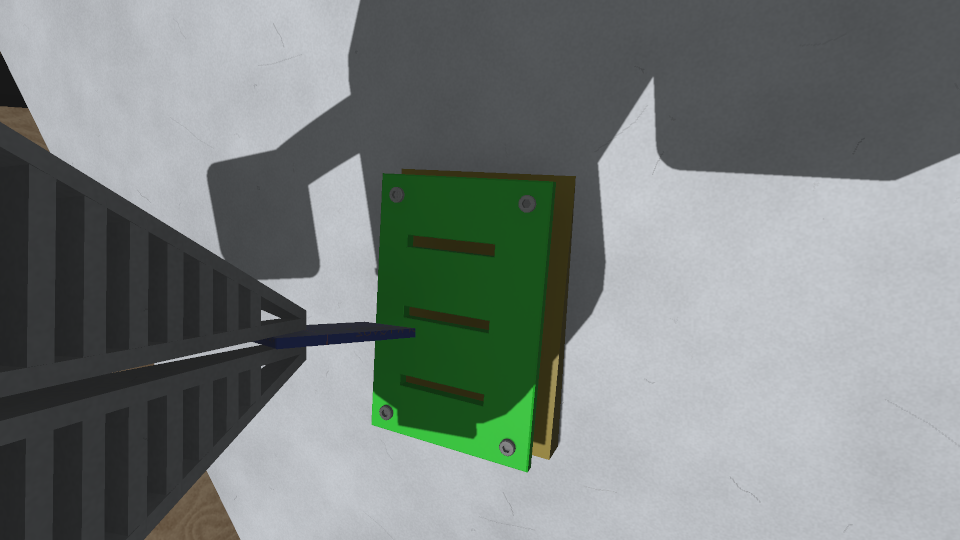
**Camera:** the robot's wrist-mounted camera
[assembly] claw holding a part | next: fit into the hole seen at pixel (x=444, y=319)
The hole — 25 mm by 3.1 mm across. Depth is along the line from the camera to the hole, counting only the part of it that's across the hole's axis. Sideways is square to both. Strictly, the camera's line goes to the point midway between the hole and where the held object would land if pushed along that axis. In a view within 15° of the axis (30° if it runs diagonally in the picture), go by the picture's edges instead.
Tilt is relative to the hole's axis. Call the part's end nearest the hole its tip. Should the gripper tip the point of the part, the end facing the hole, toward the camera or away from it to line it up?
Away from it
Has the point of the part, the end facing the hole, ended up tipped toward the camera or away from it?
Toward the camera
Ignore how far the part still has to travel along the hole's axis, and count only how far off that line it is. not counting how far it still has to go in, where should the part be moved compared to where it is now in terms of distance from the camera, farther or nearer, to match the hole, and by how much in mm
nearer, 11.6 mm
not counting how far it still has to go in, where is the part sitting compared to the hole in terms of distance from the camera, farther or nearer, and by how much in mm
farther, 11.6 mm
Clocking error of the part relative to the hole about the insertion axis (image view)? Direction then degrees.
CCW 9 deg
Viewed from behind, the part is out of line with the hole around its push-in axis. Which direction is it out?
Counterclockwise
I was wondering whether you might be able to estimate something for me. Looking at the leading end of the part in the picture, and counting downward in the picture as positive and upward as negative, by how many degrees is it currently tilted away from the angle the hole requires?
+15°
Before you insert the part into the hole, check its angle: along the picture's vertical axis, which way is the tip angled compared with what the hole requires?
Down
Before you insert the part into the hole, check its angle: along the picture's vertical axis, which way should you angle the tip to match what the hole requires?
Up
